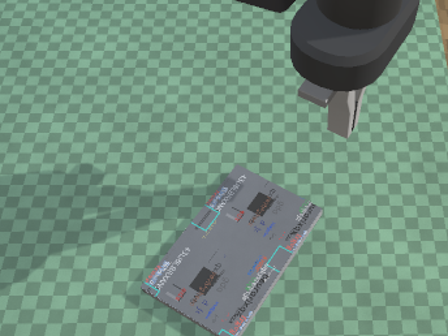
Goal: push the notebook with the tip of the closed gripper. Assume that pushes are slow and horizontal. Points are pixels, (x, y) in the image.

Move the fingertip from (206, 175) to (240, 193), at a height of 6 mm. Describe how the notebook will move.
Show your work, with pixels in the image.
In the image, it goes mostly right.
The center of mass is at (235, 249).
The push's line passes above the center of mass.
Pushing right, above the center of mass, turns it clockwise.
Answer: It slides, and turns clockwise by about 15° (seen from above).
